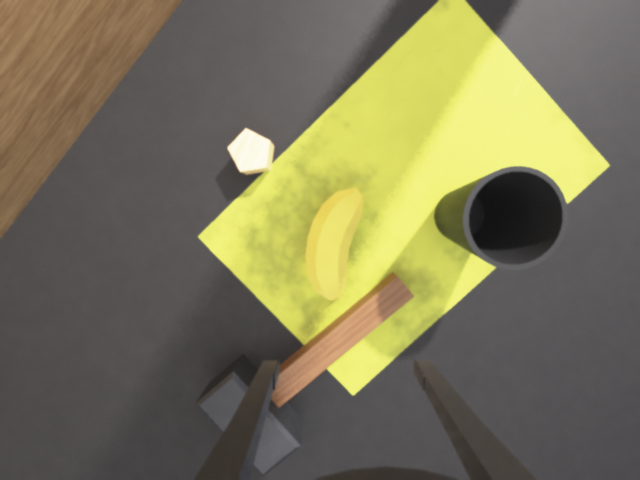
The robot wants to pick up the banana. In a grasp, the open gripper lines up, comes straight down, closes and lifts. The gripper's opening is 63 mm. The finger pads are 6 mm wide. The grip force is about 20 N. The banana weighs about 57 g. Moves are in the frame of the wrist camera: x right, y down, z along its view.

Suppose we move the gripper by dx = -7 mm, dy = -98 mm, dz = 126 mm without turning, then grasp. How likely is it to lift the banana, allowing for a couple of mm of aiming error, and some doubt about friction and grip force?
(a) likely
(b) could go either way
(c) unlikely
c

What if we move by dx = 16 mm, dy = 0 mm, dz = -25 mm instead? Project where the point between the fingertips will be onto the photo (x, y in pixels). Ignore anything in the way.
(391, 387)

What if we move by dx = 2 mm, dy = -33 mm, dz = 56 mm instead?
(342, 282)

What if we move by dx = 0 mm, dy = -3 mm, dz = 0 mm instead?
(346, 359)

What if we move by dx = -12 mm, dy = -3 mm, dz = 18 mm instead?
(320, 348)
